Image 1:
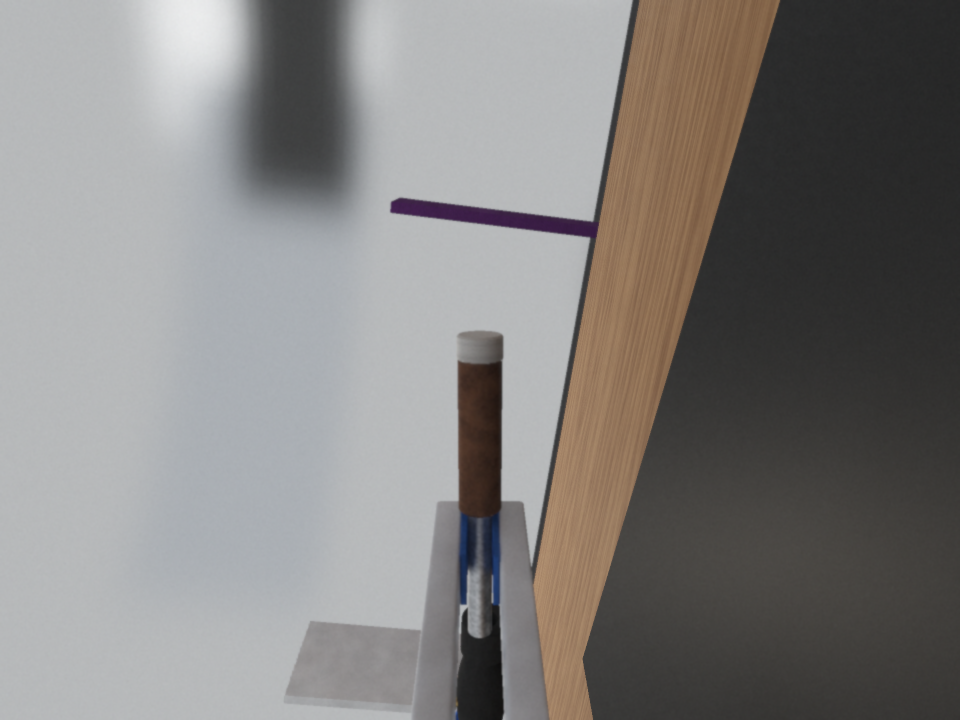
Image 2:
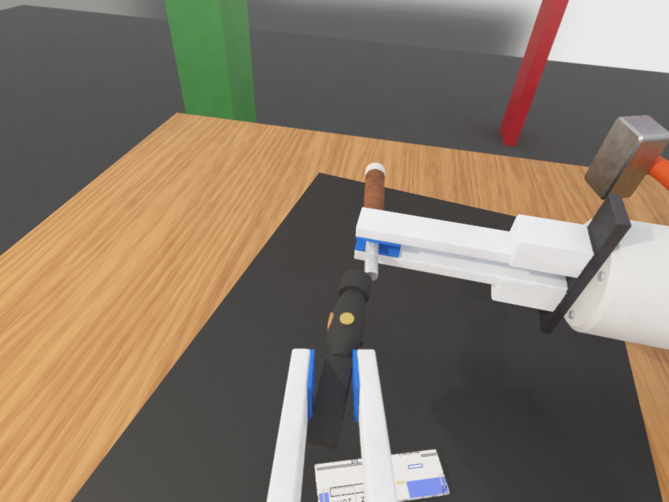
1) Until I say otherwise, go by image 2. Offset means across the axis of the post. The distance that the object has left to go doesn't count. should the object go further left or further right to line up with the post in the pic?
further right
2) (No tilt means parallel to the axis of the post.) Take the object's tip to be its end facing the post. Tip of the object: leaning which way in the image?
Right
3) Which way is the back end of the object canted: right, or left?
It's canted left.
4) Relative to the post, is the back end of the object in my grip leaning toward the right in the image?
No
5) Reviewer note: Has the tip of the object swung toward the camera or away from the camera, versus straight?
The tip has swung 3° away from the camera.
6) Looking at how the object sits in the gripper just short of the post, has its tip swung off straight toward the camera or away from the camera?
Its tip has swung 3° away from the camera.
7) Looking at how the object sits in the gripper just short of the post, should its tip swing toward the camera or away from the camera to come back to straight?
Its tip should swing 3° toward the camera.
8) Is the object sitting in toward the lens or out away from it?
out
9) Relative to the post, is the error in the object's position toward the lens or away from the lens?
Away from the lens
